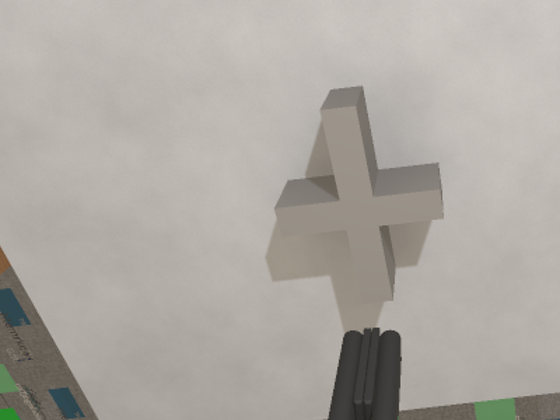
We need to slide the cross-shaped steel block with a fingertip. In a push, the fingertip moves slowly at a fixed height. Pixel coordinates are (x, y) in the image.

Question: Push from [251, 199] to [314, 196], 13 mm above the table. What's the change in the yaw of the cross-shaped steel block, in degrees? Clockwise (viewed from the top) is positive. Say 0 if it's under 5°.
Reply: 0
